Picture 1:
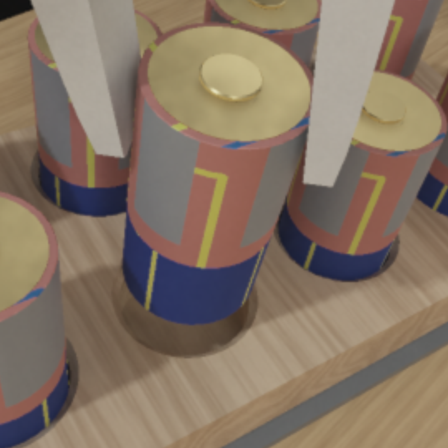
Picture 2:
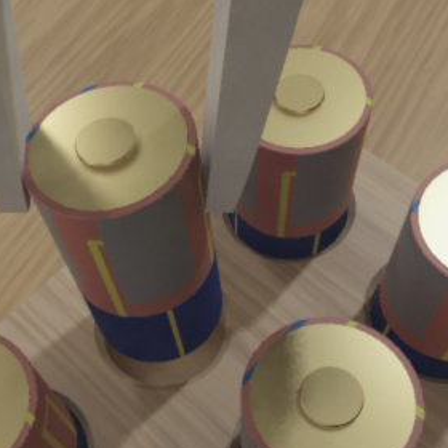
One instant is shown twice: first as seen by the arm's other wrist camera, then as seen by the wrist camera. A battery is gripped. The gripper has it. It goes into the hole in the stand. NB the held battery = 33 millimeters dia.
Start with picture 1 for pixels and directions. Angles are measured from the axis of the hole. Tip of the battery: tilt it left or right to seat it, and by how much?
Right by 2°
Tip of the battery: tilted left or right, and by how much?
Left by 2°
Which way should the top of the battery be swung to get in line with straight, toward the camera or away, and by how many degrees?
Away from the camera, 4°
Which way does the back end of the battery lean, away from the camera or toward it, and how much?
Toward the camera, 4 degrees.
